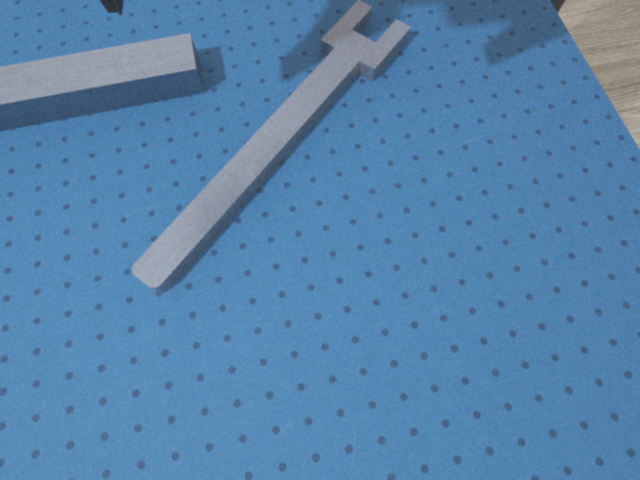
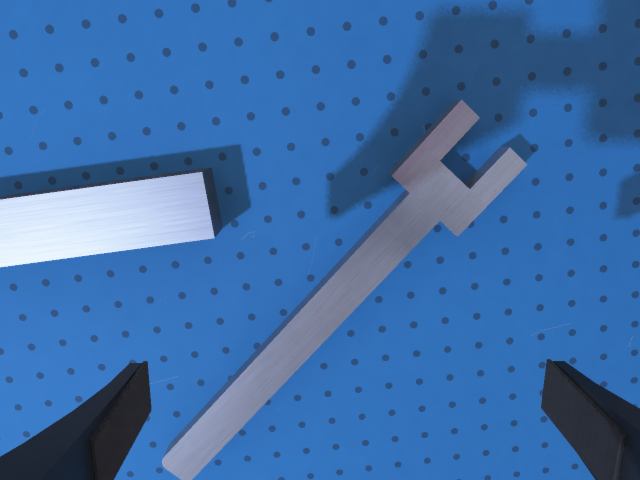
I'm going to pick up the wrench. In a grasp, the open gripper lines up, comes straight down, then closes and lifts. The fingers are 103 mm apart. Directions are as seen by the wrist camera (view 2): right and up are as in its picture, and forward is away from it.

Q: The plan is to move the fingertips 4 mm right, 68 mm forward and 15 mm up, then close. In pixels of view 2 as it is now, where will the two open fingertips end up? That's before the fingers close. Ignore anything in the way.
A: [219, 296] and [478, 295]

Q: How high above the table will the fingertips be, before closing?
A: 6 mm

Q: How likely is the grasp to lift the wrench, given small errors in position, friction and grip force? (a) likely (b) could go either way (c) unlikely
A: a

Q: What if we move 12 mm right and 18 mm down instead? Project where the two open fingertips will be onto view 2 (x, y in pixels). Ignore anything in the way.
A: [196, 456] and [589, 453]

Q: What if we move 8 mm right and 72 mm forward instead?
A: [231, 333] and [485, 333]

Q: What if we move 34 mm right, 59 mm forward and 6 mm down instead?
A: [292, 355] and [562, 354]
